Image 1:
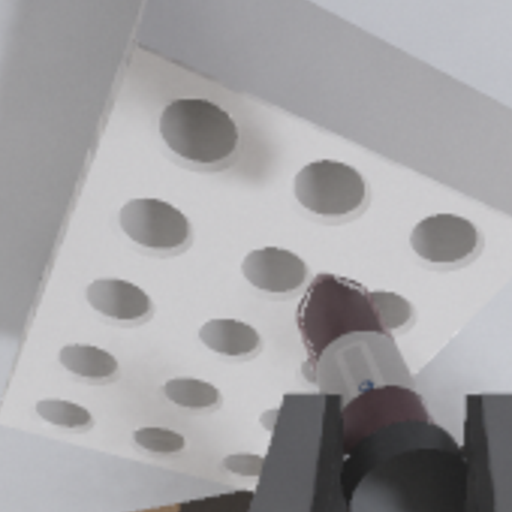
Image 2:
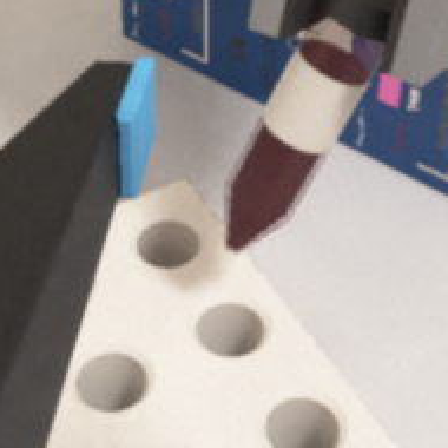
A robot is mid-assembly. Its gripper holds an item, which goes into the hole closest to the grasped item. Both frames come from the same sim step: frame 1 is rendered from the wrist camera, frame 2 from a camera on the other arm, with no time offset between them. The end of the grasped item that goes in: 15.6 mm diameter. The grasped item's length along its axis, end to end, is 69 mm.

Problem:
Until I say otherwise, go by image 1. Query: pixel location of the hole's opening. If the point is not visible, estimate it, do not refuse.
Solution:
[328, 193]

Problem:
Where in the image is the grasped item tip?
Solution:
[322, 280]

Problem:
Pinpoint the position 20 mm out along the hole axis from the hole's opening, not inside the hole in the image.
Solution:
[323, 258]

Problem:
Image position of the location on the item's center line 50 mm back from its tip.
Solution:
[381, 423]

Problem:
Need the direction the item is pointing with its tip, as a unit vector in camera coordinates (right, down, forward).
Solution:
[-0.26, -0.56, 0.78]

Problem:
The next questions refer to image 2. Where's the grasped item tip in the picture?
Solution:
[232, 248]

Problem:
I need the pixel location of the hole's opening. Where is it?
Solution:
[230, 324]

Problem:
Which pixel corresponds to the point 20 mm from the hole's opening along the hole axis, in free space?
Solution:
[231, 266]

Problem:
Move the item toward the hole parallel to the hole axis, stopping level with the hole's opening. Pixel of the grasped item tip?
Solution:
[230, 325]

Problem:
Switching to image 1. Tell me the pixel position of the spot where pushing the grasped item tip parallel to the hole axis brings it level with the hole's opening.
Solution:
[328, 194]

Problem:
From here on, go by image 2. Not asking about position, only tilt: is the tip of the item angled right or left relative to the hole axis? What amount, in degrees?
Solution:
left, 22.3°

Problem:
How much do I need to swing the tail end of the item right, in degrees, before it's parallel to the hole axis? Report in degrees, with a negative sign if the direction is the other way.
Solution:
-22.3

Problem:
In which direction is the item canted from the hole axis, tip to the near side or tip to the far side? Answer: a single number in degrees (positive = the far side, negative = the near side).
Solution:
-9.4
